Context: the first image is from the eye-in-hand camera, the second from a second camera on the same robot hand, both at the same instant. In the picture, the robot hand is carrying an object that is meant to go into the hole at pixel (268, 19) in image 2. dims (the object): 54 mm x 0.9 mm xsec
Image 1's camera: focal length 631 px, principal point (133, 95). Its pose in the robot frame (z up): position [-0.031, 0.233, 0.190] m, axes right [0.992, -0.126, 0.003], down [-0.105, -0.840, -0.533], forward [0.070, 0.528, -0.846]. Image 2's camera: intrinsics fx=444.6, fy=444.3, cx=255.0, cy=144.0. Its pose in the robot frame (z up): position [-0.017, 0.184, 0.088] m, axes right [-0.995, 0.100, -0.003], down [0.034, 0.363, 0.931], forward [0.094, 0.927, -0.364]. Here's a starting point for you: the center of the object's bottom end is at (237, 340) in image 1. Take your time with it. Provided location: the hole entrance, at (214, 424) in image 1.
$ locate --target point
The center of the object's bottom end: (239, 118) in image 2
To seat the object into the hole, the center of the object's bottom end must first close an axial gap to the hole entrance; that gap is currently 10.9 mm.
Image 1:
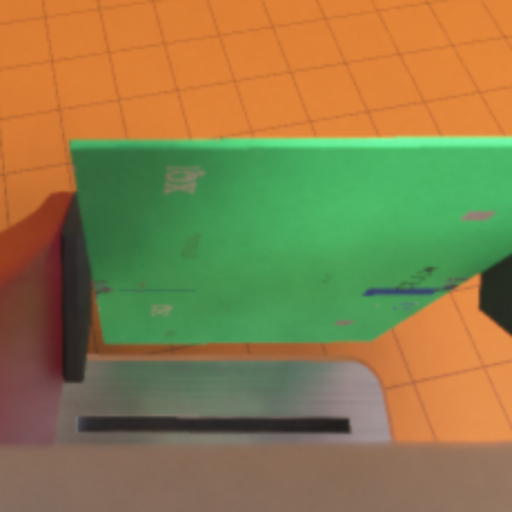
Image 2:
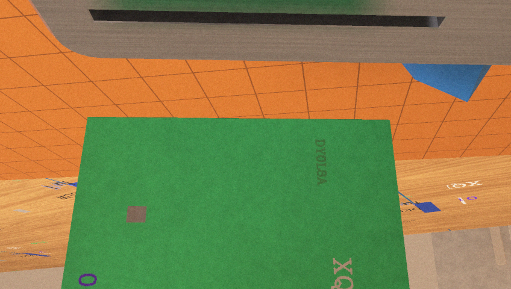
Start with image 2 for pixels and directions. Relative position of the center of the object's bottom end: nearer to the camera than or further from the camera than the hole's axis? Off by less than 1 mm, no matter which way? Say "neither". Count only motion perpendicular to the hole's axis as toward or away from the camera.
Further
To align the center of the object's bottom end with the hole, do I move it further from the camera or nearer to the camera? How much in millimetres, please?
Nearer, 14.1 mm
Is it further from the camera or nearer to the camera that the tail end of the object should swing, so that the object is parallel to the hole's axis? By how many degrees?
0 degrees
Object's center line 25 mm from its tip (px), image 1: (258, 310)
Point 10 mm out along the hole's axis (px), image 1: (219, 419)
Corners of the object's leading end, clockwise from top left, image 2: (95, 116), (382, 119), (380, 121), (97, 118)
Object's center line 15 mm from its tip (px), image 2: (238, 200)
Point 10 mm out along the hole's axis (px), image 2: (268, 74)
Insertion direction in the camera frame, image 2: [0.00, -0.93, 0.36]
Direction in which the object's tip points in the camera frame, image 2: [0.00, -0.93, 0.36]
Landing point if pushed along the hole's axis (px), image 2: (240, 66)
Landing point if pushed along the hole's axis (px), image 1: (230, 351)
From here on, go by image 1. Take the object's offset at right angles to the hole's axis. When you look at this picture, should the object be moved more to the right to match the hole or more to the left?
left
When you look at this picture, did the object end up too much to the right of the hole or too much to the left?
right
